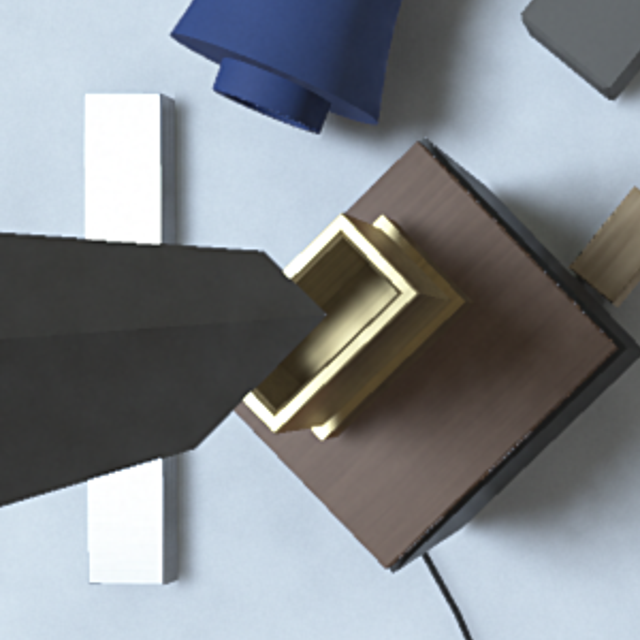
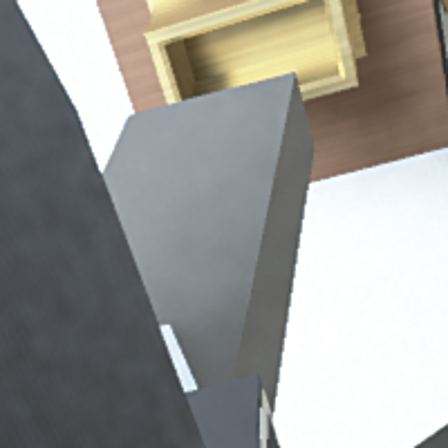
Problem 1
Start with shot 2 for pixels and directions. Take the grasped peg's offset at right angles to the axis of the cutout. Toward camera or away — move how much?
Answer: 4.4 mm toward the camera.
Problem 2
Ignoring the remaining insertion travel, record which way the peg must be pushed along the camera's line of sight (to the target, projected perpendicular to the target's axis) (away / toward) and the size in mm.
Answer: Toward, 4.4 mm
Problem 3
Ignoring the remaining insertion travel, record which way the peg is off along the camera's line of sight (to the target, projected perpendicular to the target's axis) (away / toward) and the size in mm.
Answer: Away, 4.4 mm
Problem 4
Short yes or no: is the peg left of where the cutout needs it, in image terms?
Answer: Yes
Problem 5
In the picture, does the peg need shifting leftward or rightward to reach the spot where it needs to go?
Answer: It needs shifting rightward.
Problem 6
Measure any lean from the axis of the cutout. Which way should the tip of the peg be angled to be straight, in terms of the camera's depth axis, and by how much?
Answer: Away from the camera, 4°
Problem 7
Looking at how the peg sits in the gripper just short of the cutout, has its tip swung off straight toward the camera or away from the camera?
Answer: Its tip has swung 4° toward the camera.
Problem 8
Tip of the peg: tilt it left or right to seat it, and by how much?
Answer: Left by 3°
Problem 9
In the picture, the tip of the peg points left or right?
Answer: right
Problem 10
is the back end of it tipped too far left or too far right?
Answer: left
